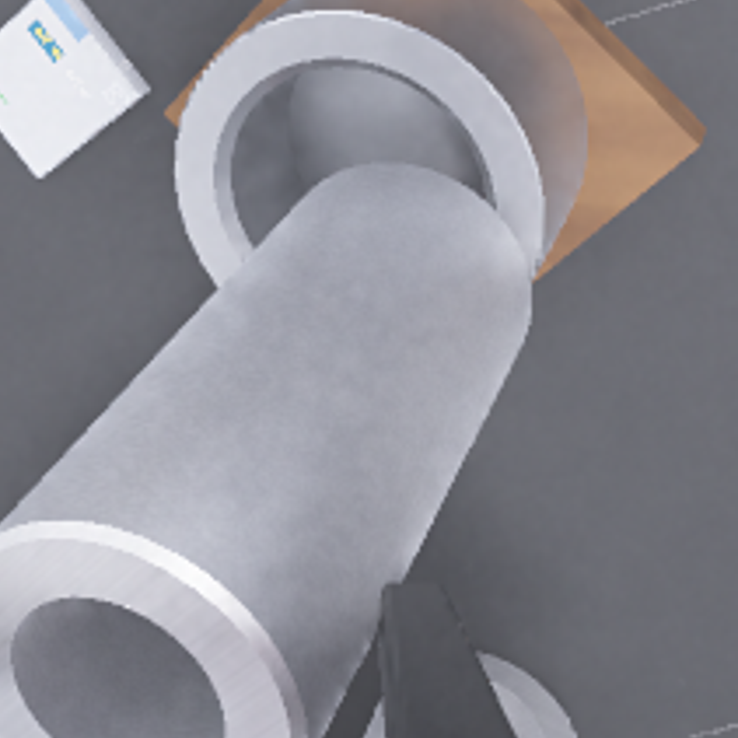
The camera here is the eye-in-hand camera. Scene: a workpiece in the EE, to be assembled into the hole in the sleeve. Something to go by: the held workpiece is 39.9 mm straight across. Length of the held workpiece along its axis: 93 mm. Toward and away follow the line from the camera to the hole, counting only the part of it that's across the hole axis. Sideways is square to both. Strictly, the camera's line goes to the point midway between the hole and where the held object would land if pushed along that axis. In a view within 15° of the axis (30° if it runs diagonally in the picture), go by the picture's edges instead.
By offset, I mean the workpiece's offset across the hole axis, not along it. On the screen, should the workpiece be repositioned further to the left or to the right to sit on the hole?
It should be repositioned further to the left.
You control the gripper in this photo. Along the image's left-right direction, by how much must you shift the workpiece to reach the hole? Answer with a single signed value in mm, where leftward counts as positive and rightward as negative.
+14 mm
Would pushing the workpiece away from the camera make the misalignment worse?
Yes
